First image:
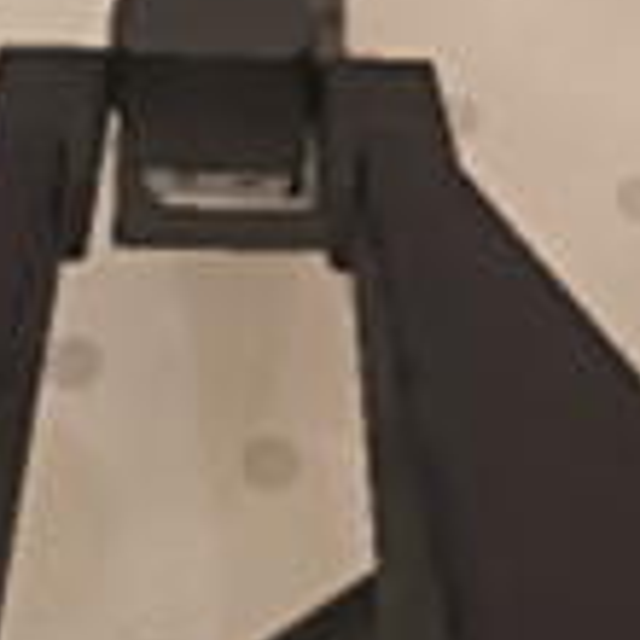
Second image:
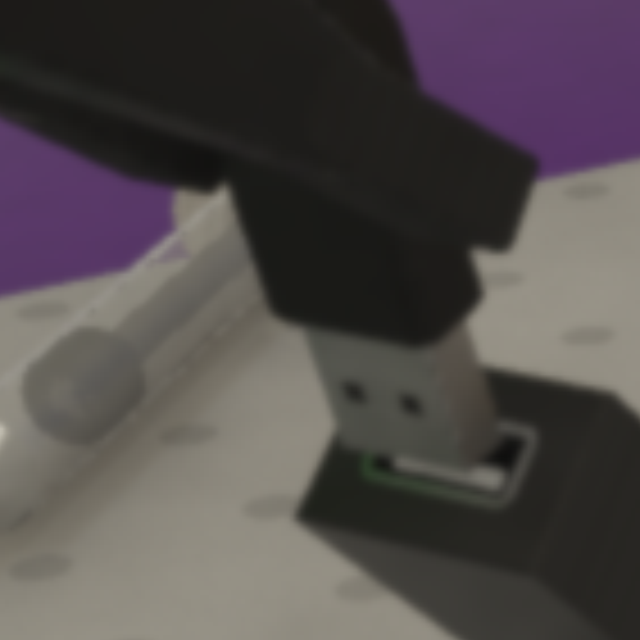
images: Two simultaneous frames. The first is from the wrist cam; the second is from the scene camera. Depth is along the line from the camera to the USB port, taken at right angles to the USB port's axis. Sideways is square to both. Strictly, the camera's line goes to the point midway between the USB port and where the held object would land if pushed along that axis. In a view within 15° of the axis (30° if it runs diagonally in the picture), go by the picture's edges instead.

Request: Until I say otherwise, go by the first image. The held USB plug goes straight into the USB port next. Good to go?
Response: No. Tilt the held USB plug's rear end 29° toward the bottom of the picture, pivoting on its tip. Move the held USB plug 1.5 mm right. Then guide it straight in.
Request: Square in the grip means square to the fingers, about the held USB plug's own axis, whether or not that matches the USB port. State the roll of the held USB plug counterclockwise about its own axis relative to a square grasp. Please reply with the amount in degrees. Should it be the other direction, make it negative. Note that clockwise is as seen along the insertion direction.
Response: -1
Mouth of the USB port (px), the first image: (236, 170)
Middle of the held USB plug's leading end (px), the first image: (219, 174)
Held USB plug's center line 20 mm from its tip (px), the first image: (216, 103)
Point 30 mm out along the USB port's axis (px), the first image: (234, 257)
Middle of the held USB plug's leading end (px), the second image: (423, 443)
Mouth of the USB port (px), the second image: (448, 453)
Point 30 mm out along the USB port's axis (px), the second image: (218, 265)
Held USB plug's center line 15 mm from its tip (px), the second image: (367, 273)
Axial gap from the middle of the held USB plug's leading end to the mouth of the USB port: 1.2 mm
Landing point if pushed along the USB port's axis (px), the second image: (431, 450)
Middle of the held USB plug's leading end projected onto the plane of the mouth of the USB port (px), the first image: (219, 171)
